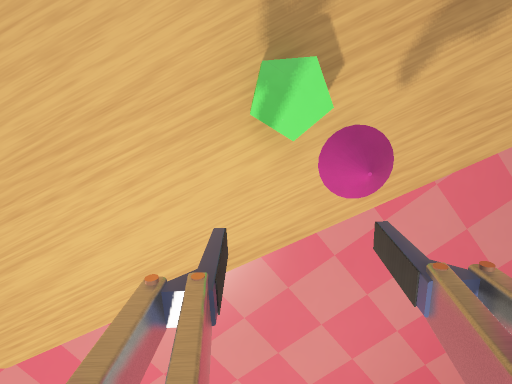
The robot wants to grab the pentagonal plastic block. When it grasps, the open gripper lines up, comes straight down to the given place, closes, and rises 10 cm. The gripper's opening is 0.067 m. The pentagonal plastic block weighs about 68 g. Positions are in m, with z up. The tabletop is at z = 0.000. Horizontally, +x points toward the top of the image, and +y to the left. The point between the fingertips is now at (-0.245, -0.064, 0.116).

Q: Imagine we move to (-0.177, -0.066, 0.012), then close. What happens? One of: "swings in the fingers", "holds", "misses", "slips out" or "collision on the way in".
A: holds

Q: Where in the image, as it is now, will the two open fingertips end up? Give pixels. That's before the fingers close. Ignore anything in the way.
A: (238, 82) and (337, 78)
